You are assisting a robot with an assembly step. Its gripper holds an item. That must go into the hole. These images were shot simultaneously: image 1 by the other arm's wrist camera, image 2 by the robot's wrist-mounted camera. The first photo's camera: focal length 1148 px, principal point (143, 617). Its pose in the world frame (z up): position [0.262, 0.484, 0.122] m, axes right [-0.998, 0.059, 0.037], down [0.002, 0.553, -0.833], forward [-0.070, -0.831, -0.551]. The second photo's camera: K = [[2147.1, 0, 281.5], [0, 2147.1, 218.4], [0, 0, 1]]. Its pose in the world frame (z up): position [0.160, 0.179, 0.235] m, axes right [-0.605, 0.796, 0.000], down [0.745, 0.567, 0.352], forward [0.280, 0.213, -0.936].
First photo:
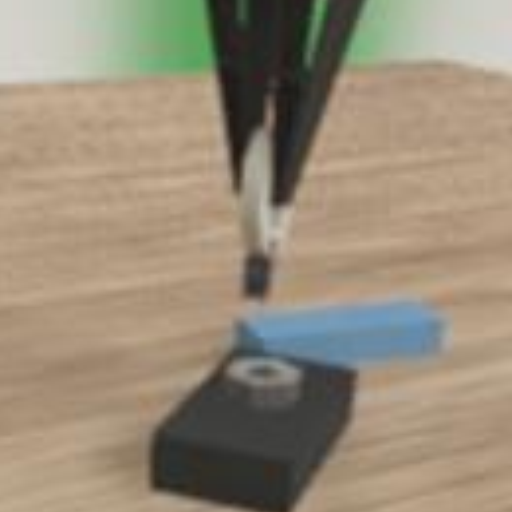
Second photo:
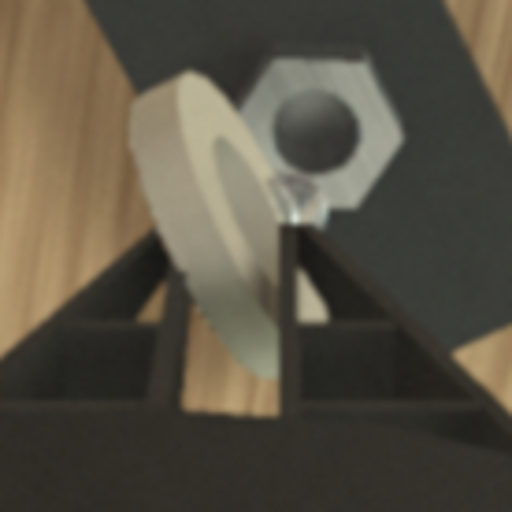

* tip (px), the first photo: (254, 301)
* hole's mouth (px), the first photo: (263, 370)
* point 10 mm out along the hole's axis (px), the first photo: (267, 330)
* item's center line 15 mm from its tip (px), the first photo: (262, 233)
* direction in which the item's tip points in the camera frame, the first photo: [-0.11, 0.97, 0.22]
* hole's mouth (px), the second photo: (315, 134)
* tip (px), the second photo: (289, 210)
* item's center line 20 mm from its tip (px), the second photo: (240, 223)
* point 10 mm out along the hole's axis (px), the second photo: (316, 165)
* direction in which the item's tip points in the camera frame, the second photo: [0.22, -0.06, 0.97]
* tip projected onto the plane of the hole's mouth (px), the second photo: (288, 156)
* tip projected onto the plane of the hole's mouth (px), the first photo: (248, 369)
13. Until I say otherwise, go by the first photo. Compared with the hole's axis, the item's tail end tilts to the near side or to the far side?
far side
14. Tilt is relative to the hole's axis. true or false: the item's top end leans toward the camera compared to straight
false
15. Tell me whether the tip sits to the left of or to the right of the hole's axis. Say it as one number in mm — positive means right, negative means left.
-3.7
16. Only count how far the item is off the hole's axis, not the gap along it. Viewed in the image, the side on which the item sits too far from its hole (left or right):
Left
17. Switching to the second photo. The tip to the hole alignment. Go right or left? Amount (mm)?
2.9 mm right
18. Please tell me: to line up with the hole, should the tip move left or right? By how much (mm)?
2.9 mm right
